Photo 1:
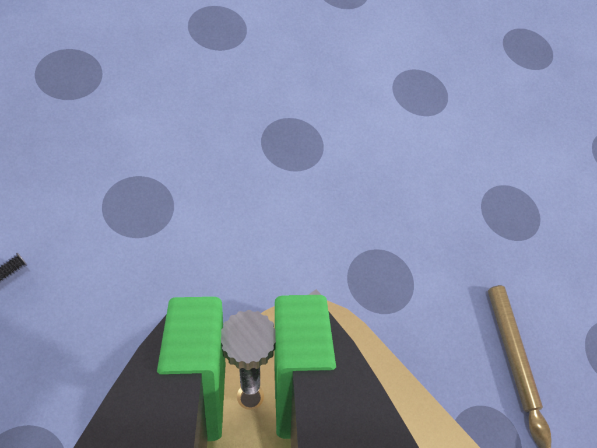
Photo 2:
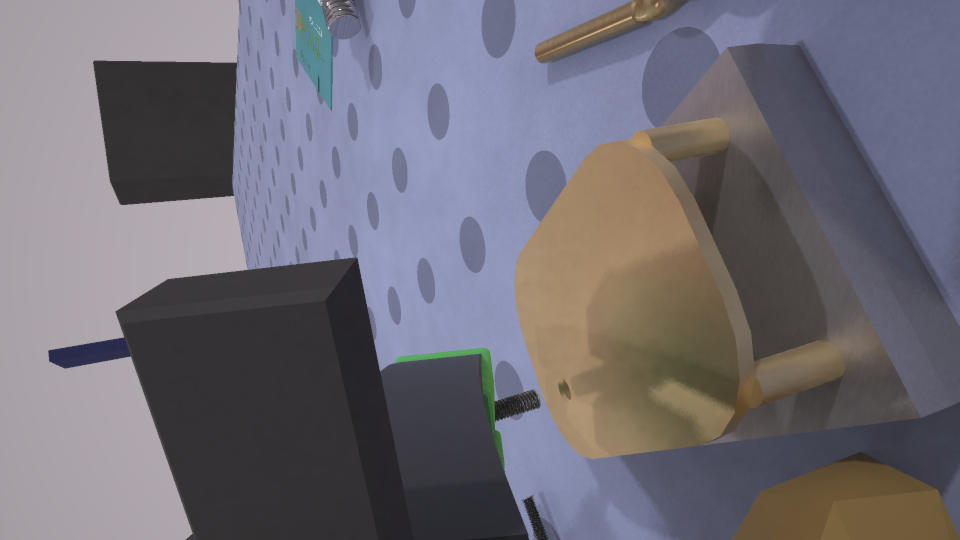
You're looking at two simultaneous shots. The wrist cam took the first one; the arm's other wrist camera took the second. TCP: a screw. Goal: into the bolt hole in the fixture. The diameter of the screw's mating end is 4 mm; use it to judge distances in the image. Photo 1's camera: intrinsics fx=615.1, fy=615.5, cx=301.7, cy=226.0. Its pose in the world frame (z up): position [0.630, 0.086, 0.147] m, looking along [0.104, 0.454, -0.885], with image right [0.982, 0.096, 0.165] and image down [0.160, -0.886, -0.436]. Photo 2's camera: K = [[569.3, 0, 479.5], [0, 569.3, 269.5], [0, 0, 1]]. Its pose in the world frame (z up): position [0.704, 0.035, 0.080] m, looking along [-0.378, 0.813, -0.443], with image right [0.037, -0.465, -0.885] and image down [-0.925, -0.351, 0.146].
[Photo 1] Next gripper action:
It's lined up and straight, so slide it straight in.
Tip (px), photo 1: x=250, y=385
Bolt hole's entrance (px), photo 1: x=250, y=396
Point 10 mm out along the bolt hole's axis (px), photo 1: x=249, y=378
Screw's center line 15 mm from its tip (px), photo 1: x=249, y=356
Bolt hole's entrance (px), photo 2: x=564, y=390
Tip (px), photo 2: x=536, y=398
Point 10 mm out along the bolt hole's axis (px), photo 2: x=519, y=404
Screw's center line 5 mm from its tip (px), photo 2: x=513, y=405
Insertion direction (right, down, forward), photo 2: [0.94, -0.21, 0.28]
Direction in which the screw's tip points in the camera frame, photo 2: [0.93, -0.21, 0.29]
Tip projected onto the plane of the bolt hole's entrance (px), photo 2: x=564, y=390
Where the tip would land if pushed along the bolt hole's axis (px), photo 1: x=250, y=396
